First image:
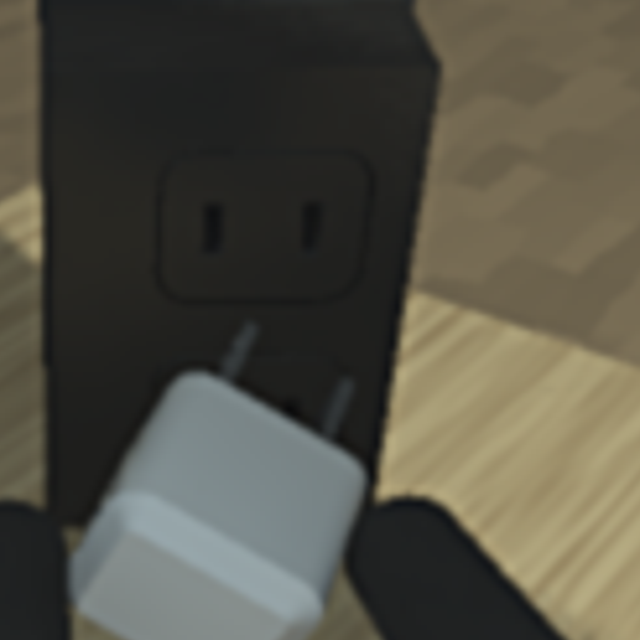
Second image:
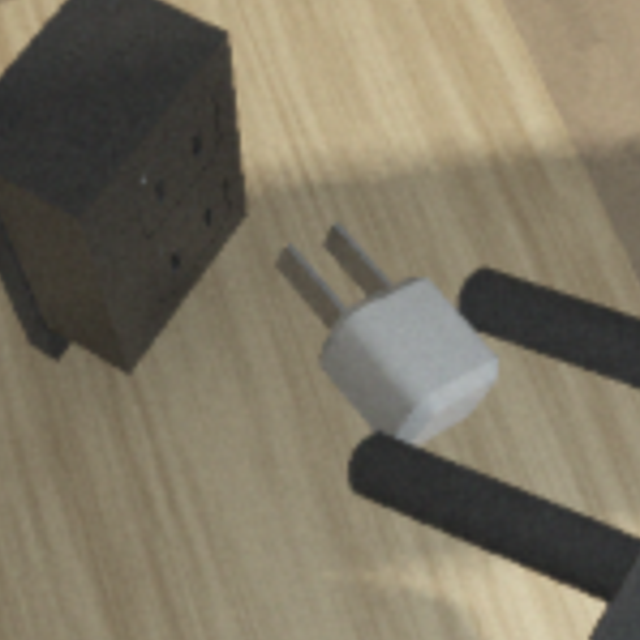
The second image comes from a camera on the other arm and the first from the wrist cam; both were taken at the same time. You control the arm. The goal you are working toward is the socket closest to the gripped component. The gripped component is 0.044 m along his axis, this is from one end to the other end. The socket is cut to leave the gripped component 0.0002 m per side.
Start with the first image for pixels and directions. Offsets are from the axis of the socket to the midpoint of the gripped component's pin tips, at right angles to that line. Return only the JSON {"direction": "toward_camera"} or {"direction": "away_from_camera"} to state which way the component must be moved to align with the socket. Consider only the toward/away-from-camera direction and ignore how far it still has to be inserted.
{"direction": "toward_camera"}
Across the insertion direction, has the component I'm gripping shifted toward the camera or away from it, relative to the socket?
It has shifted away from the camera.
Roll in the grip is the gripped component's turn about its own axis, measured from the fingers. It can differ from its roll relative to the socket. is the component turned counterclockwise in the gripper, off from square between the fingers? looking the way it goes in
no
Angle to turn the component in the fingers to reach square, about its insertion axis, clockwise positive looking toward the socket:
-24°
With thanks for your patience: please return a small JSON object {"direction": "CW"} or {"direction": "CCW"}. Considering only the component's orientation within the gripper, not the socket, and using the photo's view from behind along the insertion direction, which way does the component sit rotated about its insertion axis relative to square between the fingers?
{"direction": "CW"}
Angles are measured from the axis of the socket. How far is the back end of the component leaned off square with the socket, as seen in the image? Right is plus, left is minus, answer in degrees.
-20°
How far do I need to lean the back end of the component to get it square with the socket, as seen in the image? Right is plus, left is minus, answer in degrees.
20°
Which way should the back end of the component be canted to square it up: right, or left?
It should be canted right.
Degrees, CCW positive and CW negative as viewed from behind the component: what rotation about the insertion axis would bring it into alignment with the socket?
24°
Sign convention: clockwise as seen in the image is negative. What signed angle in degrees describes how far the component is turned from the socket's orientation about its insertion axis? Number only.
-24
